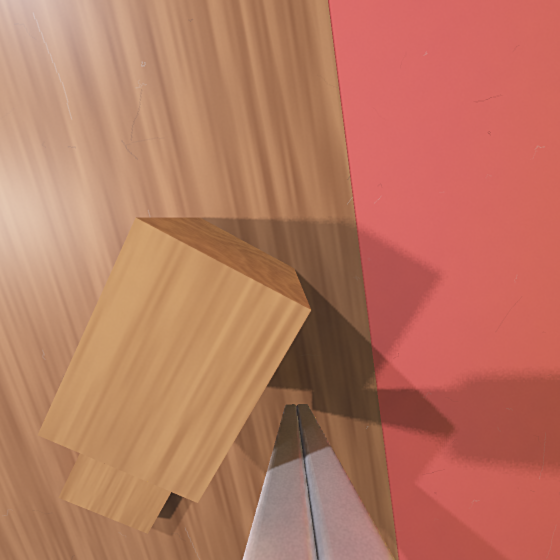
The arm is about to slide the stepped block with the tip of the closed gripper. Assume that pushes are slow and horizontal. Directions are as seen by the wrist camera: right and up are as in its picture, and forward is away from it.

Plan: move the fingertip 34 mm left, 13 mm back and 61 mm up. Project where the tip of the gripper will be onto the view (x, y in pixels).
[223, 292]

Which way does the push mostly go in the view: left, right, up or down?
up

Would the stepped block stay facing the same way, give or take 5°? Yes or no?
No
